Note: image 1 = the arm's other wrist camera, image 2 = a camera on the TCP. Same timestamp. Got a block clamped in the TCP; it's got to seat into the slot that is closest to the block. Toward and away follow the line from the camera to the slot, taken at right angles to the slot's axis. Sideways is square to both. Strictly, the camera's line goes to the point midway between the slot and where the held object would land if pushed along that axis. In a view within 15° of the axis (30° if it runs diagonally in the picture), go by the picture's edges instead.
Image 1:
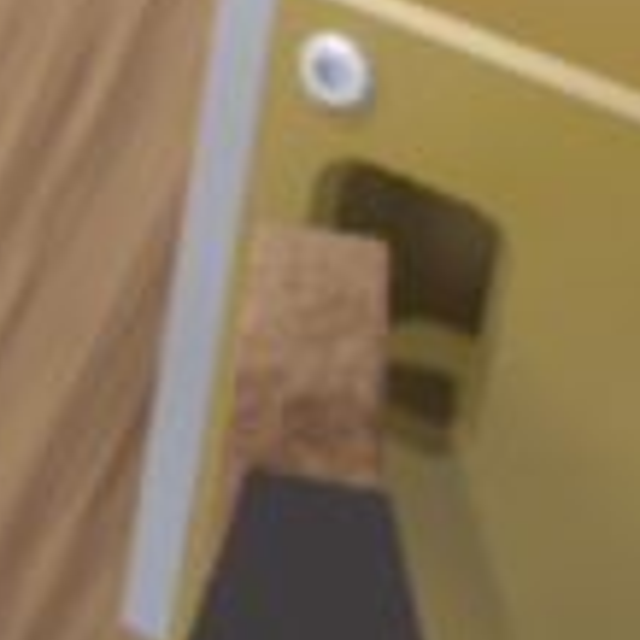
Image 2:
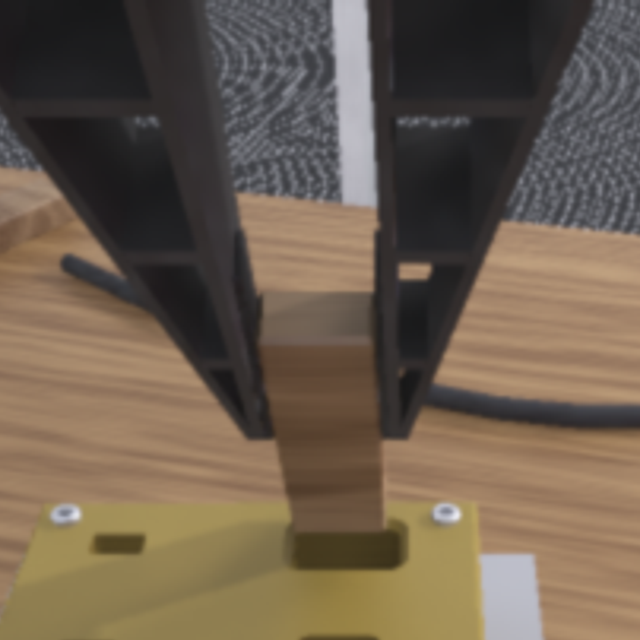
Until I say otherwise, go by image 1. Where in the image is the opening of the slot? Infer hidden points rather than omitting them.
[394, 309]
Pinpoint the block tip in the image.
[308, 315]
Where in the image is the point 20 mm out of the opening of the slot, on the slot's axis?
[262, 523]
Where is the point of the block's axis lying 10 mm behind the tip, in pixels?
[296, 433]
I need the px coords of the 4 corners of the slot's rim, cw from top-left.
[338, 165], [498, 235], [450, 450], [298, 377]
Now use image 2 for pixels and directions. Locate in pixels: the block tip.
[340, 511]
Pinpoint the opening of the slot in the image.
[346, 543]
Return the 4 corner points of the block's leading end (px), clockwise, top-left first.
[299, 493], [381, 493], [380, 530], [298, 530]
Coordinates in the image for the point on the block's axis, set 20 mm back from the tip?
[330, 434]
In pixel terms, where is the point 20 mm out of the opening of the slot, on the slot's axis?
[338, 434]
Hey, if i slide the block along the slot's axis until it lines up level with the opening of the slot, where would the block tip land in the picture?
[341, 525]
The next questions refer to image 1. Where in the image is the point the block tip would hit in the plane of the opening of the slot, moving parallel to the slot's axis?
[324, 290]
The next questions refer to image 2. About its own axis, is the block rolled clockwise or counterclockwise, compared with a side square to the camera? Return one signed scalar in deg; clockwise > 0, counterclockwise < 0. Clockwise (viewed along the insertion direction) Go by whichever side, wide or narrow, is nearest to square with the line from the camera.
7
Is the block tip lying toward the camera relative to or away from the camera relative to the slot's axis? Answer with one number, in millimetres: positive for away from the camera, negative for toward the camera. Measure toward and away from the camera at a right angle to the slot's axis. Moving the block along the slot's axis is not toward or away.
5.0
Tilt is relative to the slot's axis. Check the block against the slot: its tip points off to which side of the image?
Right
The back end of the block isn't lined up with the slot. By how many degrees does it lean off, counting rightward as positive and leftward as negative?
-2°
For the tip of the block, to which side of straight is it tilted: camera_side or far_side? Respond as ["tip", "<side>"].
["tip", "far_side"]
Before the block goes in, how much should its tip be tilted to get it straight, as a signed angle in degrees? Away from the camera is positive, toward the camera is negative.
-21°
